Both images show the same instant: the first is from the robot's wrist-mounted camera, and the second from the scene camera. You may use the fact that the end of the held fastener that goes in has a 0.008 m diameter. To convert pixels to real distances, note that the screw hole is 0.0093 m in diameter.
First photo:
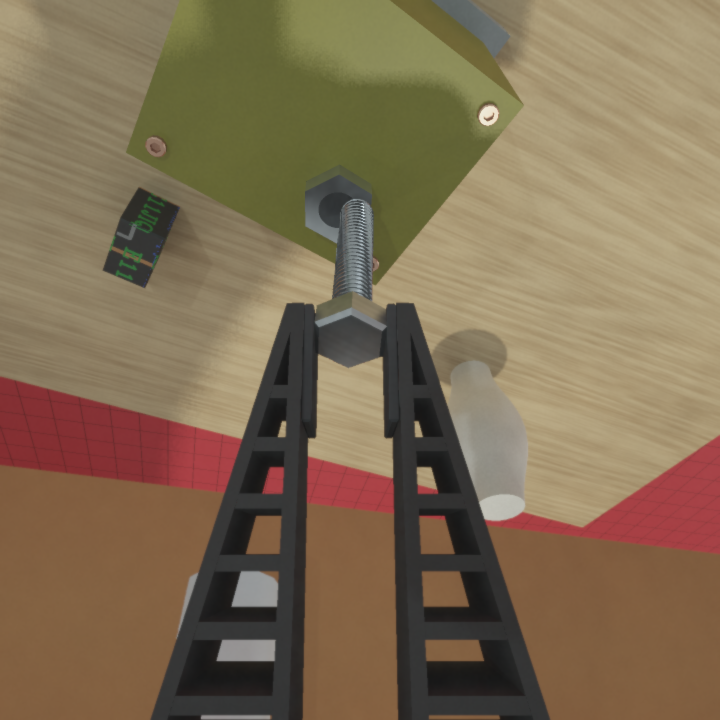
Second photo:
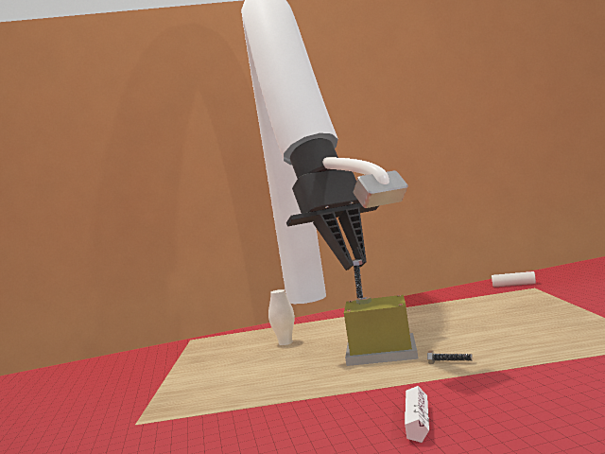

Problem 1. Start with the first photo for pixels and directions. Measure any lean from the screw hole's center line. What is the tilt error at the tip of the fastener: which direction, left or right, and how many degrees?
Right, 2°

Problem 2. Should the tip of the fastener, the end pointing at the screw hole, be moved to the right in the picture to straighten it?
No

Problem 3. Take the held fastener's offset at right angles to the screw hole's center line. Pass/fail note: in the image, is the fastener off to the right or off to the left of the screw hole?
Off to the right

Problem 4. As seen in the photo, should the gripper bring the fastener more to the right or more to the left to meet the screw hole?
It should bring it more to the left.
